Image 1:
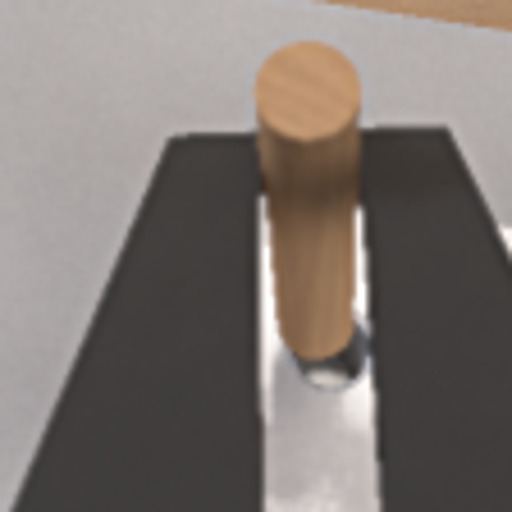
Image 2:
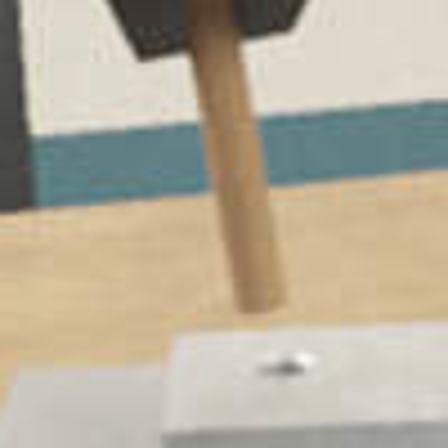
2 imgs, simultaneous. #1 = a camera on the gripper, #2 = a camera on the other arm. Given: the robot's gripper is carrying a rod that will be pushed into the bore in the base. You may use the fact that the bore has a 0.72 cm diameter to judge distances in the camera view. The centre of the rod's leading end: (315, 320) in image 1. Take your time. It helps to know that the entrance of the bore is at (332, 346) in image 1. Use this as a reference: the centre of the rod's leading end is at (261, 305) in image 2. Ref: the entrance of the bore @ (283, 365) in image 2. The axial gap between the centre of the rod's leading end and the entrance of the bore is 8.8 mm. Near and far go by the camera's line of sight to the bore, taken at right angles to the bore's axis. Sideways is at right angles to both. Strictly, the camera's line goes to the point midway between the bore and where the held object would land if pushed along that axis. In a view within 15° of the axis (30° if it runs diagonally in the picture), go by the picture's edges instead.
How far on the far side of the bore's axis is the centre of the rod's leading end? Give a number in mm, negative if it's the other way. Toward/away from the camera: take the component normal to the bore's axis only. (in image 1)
-1
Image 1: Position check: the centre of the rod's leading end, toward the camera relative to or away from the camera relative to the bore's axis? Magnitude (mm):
Toward, 1 mm
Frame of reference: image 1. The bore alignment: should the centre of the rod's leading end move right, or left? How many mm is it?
Right, 2 mm
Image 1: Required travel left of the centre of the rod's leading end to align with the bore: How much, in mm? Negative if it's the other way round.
-2
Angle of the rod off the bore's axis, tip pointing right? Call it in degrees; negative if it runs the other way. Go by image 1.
6.8
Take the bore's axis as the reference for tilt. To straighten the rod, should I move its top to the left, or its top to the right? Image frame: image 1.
Top to the right
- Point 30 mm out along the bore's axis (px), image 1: (379, 240)
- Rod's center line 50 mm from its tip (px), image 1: (307, 97)
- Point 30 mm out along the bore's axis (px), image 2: (274, 145)
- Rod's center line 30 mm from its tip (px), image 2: (220, 83)
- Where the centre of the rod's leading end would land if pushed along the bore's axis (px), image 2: (264, 368)
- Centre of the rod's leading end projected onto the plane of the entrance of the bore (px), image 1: (304, 348)
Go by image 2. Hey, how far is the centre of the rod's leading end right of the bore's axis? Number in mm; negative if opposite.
-3
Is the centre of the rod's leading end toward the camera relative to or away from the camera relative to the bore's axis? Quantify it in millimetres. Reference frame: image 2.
Toward, 1 mm
